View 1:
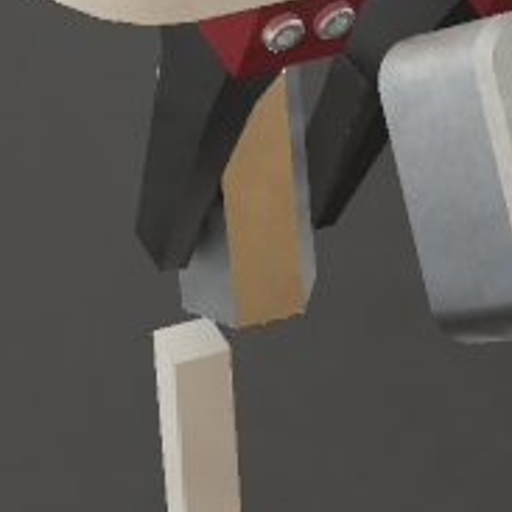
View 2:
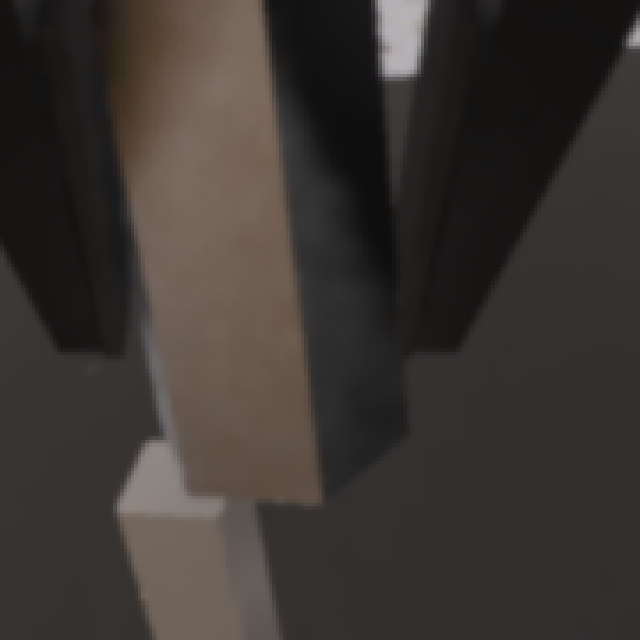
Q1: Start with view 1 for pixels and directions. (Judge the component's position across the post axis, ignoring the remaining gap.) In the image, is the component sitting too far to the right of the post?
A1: Yes
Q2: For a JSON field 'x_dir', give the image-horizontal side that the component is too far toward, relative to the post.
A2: right
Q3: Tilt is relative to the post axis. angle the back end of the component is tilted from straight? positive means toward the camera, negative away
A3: -5°
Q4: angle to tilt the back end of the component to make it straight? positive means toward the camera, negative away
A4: +5°
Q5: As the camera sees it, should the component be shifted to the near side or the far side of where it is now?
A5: the near side
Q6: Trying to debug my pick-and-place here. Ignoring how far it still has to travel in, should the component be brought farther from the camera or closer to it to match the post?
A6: Closer
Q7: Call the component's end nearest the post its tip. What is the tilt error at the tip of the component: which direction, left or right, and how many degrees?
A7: Right, 2°
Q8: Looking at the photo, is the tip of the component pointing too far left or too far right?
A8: It's pointing too far right.
